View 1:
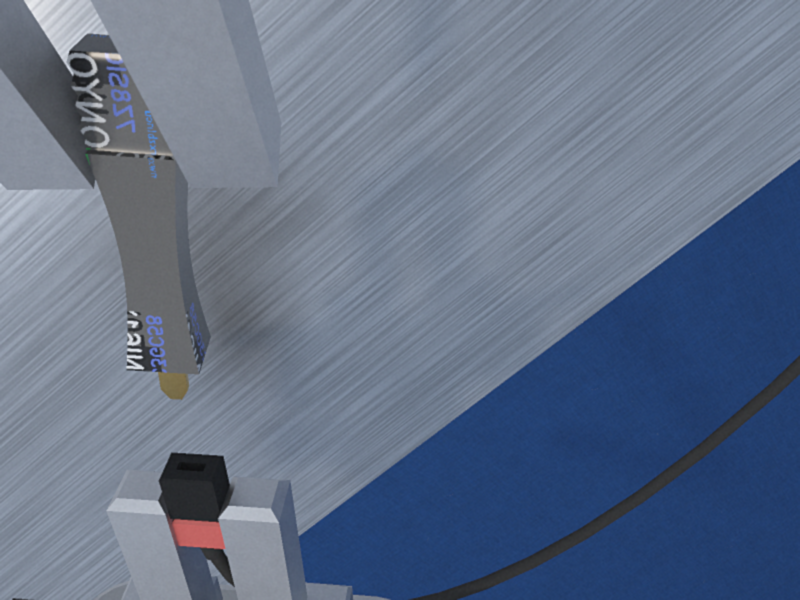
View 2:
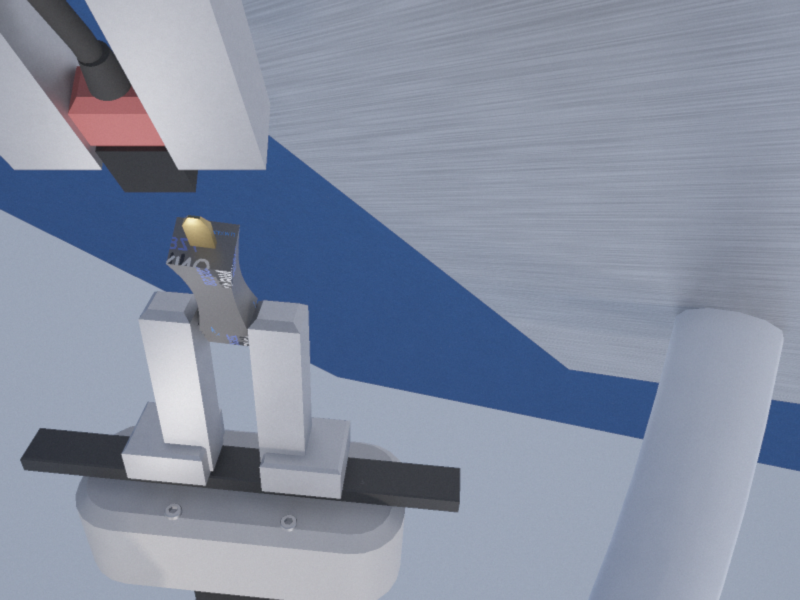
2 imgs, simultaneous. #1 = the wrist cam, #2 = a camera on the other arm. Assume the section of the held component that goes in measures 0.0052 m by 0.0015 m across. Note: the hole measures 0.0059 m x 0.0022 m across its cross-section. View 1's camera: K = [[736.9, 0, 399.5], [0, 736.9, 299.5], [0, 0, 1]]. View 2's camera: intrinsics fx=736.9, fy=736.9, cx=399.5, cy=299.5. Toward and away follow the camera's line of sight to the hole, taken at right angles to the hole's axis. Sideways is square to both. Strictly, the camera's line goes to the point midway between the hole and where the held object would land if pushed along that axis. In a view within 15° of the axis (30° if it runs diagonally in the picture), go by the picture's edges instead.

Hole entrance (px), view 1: (191, 466)
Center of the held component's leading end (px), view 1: (176, 398)
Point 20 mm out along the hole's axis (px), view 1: (173, 397)
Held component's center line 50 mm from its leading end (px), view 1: (144, 170)
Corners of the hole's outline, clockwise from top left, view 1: (179, 461), (206, 463), (203, 471), (175, 469)
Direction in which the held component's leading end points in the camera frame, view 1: [-0.08, 0.79, 0.60]
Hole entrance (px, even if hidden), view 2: (163, 172)
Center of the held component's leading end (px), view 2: (193, 217)
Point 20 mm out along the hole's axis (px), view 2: (195, 225)
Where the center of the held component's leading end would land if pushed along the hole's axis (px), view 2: (164, 166)
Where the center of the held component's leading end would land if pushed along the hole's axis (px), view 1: (193, 462)

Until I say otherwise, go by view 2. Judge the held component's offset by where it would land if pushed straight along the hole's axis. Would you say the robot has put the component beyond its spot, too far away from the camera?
Yes

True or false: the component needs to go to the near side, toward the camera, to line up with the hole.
True

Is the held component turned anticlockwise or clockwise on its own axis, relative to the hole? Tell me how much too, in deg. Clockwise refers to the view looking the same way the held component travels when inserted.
Anticlockwise, 5.4°

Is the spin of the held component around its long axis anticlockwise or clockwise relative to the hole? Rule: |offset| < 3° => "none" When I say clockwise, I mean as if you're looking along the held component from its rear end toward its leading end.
Anticlockwise

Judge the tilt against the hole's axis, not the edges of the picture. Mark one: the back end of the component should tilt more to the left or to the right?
right

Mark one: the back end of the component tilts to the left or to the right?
left
